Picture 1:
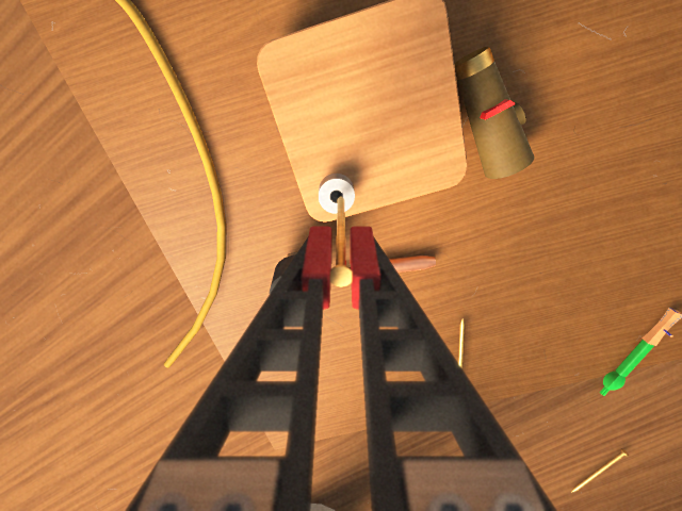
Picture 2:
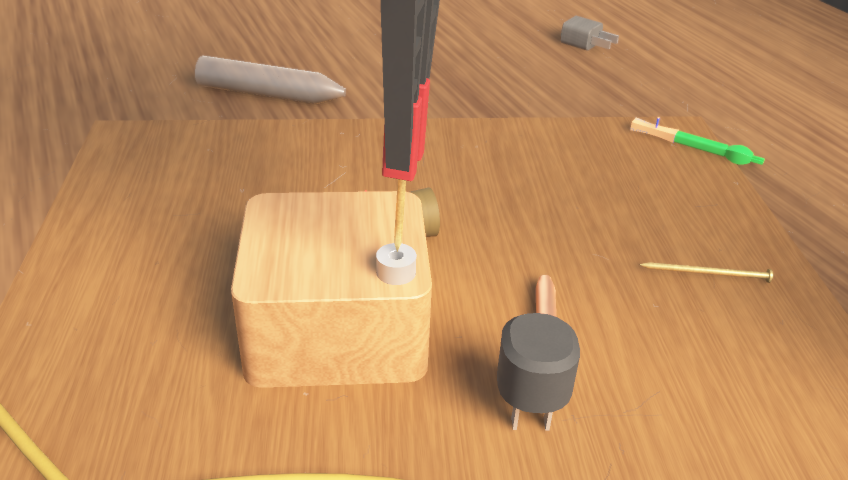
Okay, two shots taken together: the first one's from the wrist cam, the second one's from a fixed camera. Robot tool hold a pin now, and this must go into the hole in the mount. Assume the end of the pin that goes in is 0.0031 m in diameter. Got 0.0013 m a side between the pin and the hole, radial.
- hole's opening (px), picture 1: [336, 196]
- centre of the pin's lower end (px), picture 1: [340, 196]
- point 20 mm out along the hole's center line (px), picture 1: [337, 213]
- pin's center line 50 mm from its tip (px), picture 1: [340, 254]
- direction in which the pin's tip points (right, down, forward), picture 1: [0.00, -0.49, 0.87]
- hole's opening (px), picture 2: [396, 255]
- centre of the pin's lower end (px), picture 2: [397, 251]
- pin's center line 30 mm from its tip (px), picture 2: [401, 188]
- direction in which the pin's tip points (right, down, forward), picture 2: [-0.08, 0.78, 0.63]
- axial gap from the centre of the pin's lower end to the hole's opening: 0.000 m
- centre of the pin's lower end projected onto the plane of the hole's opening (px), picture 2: [397, 252]
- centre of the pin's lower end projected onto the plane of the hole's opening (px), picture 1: [340, 196]
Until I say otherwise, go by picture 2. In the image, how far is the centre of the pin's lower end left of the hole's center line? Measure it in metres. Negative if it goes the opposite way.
0.000
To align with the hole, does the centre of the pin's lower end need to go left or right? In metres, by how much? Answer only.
0.000 m
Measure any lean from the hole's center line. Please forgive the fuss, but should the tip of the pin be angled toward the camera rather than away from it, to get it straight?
Yes
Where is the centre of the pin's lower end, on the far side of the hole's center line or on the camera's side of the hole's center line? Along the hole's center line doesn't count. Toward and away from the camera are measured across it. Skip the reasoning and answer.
far side
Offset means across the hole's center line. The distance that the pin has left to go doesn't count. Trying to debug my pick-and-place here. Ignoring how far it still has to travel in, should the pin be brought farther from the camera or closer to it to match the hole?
Closer
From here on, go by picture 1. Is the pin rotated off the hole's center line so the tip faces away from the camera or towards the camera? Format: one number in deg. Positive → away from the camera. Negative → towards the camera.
-2
